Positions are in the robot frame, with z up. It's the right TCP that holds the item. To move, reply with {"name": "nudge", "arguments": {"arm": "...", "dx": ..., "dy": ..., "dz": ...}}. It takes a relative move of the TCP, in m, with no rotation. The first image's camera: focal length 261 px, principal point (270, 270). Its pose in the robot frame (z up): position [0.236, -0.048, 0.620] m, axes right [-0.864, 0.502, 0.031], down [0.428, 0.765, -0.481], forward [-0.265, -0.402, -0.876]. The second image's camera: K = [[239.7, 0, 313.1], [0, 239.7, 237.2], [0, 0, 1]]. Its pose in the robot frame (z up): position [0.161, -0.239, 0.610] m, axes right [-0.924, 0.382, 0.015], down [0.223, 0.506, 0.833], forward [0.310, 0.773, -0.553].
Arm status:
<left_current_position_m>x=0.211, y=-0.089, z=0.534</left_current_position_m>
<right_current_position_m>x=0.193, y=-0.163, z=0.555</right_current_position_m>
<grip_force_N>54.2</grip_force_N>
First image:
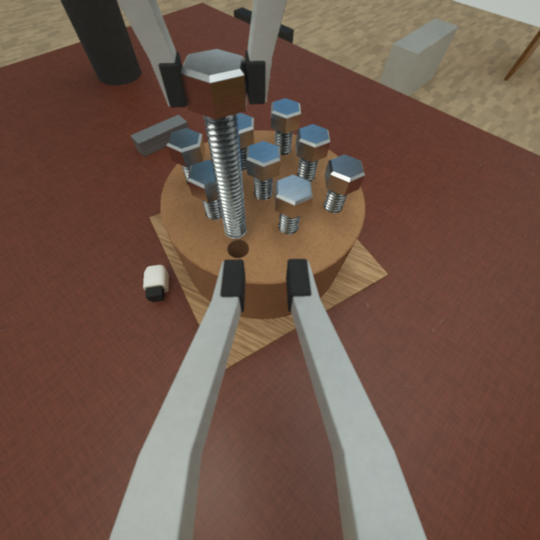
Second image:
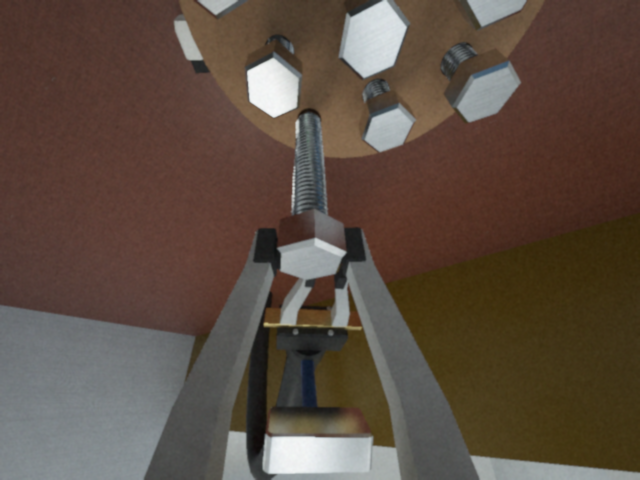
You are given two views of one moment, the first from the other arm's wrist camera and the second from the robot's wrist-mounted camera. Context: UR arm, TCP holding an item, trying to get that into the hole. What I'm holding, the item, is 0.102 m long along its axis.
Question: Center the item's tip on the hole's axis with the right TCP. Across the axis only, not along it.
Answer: {"name": "nudge", "arguments": {"arm": "right", "dx": 0.002, "dy": 0.006, "dz": 0.000}}
